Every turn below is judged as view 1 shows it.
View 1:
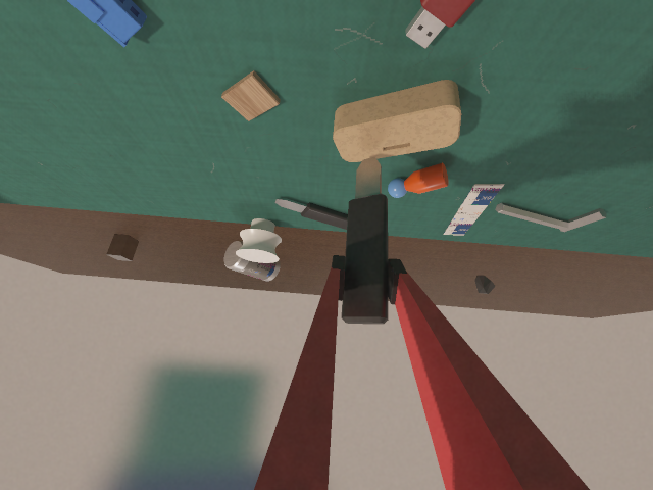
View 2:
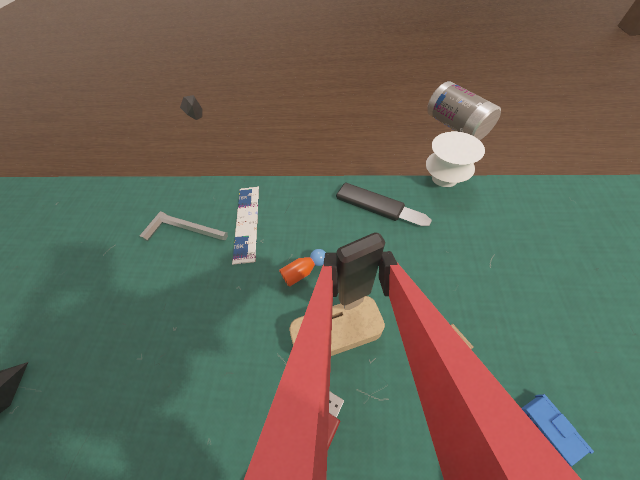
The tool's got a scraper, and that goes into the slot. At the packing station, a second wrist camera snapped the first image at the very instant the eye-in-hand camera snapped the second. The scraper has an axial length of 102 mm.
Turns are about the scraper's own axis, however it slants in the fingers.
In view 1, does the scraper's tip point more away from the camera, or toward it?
away
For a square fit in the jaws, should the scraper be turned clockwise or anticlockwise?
clockwise
